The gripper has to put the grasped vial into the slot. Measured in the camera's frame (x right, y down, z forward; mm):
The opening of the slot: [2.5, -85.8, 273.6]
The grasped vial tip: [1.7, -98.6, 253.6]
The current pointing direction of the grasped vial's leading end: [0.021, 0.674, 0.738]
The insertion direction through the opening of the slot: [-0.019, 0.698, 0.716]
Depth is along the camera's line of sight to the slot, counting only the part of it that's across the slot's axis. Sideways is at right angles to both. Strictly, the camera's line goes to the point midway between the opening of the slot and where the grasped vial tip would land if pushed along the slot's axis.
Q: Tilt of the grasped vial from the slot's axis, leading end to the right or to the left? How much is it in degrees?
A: Right, 2°
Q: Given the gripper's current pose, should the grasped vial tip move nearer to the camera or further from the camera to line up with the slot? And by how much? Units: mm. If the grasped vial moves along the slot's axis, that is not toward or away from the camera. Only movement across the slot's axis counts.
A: Further, 4.9 mm
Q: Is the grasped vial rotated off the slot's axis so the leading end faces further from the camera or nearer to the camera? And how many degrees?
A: Further, 2°
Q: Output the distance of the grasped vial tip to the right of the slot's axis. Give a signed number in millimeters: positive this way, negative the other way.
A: -1.2
